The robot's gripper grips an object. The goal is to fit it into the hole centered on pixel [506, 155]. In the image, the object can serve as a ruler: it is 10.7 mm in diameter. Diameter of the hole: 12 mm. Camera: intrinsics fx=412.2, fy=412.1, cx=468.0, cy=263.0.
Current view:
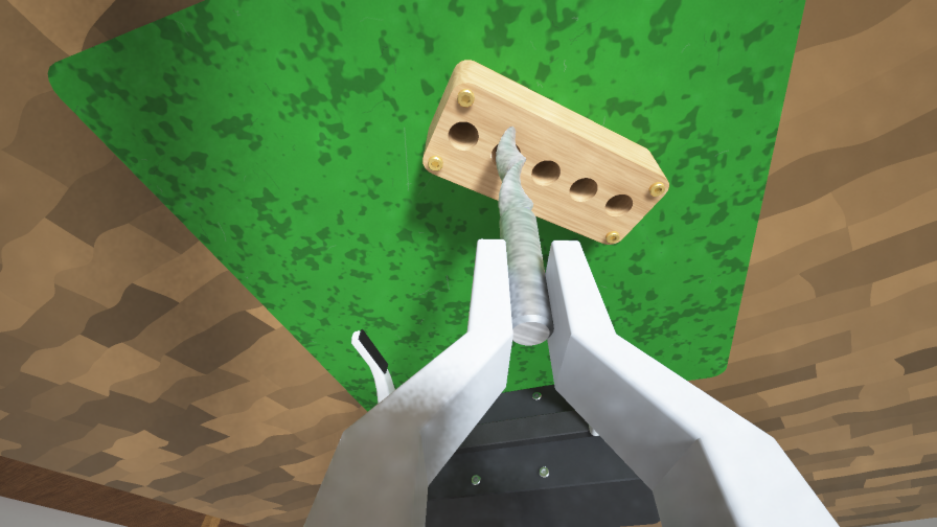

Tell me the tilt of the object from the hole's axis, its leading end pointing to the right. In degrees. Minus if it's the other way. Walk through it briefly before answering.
Leading end at (508, 139)
50 mm back along its center line: (517, 218)
If it were straight, that would be at (518, 218)
The difference has a component of 1.0 px to the left
At about 3.42 px/mm, that's 1.0 / 3.42 = 0.3 mm
Its tail end leans asin(0.3 / 50) = 0° that way
=> 0
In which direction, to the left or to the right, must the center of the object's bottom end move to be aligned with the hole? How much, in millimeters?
left, 1.7 mm
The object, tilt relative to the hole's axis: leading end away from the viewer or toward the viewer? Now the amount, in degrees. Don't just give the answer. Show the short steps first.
Leading end at (508, 139)
50 mm back along its center line: (517, 218)
If it were straight, that would be at (518, 218)
The difference has a component of 0.1 px toward the viewer
At about 2.71 px/mm, that's 0.1 / 2.71 = 0.0 mm
Its tail end leans asin(0.0 / 50) = 0° that way
=> 0 degrees
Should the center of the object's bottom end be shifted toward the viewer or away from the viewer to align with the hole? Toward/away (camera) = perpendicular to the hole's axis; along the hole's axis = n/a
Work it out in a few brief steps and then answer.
Leading end at (508, 139), hole at (506, 155)
Gap along the axis ≈ 3.1 mm
Pushed straight in, it lands at (508, 135)
Its miss has a component of 19.3 px toward the viewer
Scale that way ≈ 2.32 px/mm
Offset = 19.3 / 2.32 = 8.3 mm
=> away
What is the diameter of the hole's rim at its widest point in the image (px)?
30 px
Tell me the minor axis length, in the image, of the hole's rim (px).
27 px
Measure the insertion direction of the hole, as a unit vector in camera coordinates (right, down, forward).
[0.01, -0.69, 0.73]
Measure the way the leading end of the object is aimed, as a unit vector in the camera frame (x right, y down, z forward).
[0.02, -0.69, 0.73]
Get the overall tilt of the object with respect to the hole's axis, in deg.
0 degrees
